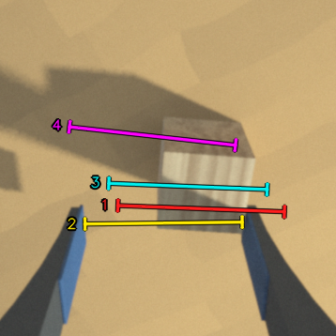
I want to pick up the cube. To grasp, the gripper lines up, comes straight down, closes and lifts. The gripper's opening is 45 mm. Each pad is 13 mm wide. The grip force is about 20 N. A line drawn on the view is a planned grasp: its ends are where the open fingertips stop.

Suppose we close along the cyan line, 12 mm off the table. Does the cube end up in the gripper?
Yes.
